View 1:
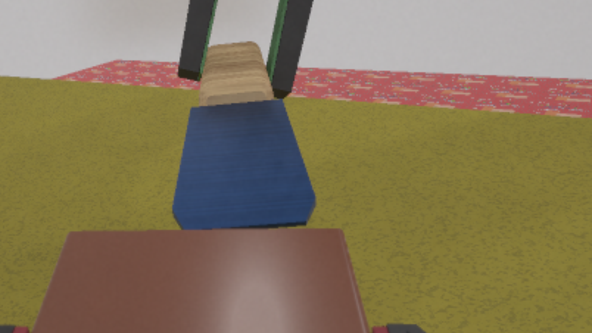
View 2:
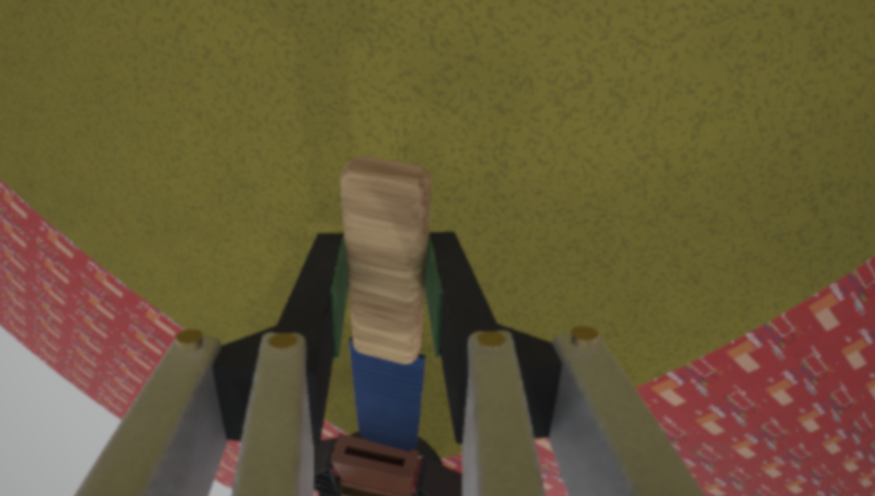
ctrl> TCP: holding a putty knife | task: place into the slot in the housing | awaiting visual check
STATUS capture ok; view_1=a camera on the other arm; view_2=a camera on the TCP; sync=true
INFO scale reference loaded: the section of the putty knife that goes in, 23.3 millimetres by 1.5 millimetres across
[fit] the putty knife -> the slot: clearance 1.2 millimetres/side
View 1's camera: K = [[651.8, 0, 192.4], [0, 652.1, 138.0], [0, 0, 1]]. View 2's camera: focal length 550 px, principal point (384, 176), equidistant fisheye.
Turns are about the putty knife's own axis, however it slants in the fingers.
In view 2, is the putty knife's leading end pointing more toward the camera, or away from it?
away
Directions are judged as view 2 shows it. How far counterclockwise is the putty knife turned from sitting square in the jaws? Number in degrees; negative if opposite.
-18
